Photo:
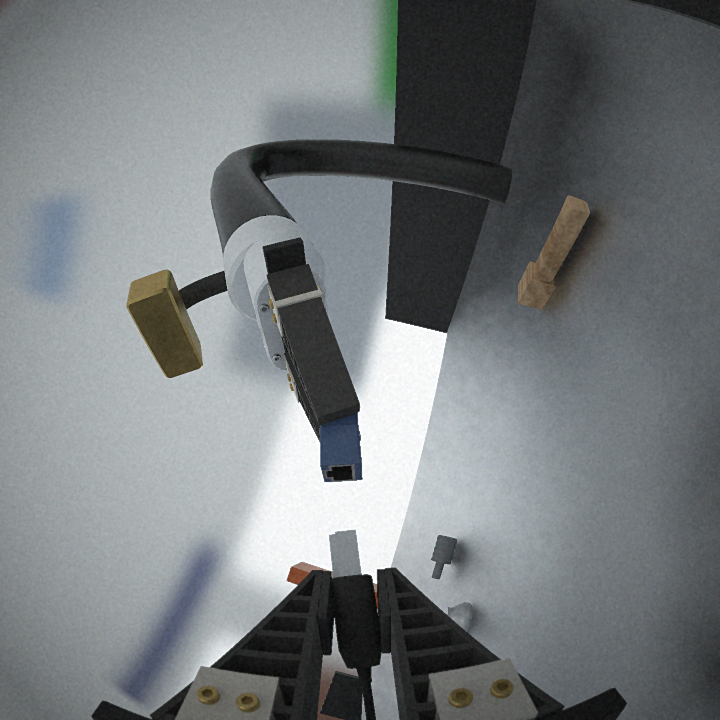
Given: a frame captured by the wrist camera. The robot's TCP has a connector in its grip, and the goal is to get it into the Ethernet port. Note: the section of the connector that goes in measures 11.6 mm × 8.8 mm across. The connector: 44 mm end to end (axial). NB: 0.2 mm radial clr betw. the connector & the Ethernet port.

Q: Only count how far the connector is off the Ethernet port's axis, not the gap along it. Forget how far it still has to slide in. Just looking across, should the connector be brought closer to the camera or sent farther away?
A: farther away
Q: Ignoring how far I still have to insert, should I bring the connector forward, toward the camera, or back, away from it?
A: I should bring it back.
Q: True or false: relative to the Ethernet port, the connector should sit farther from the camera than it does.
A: True
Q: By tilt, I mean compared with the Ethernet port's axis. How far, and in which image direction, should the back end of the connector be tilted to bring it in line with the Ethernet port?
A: 3° to the left
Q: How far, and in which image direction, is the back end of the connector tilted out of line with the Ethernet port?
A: 3° to the right
